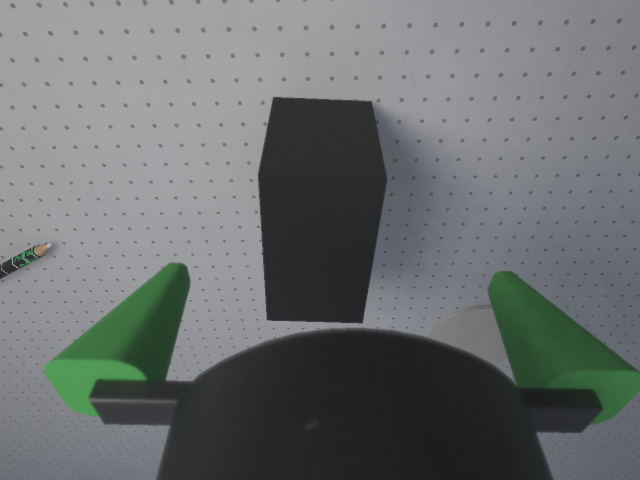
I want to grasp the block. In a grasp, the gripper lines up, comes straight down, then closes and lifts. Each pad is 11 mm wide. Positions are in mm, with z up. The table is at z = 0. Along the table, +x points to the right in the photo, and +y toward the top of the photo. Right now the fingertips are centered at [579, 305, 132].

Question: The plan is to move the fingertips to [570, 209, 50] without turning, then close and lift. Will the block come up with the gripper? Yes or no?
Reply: Yes

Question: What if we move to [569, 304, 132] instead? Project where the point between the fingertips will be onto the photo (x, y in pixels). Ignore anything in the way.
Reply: [309, 278]

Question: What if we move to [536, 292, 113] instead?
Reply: [225, 263]

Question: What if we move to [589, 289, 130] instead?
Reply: [365, 303]

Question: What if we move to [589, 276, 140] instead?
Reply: [364, 346]

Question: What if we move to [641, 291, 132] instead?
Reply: [513, 304]

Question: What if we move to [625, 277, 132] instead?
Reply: [459, 328]

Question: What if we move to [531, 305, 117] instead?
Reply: [206, 247]

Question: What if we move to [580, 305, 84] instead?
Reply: [339, 193]
